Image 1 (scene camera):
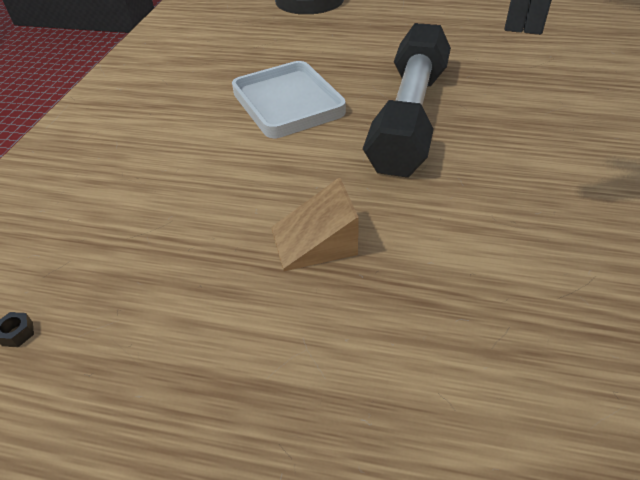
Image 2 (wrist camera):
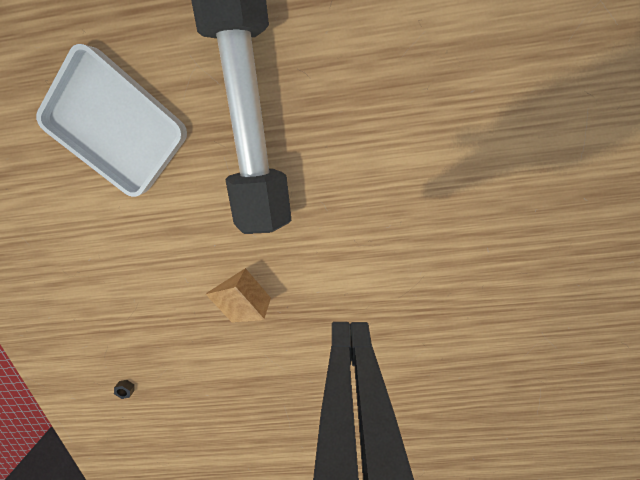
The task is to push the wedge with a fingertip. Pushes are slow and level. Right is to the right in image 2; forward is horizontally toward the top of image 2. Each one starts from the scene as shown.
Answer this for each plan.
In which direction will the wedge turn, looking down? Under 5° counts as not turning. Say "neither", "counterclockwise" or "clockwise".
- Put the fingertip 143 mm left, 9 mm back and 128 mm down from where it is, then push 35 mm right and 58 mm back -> counterclockwise
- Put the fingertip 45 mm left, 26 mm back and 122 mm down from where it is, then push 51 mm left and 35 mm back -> neither
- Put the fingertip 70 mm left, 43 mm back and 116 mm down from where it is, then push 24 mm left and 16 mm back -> neither
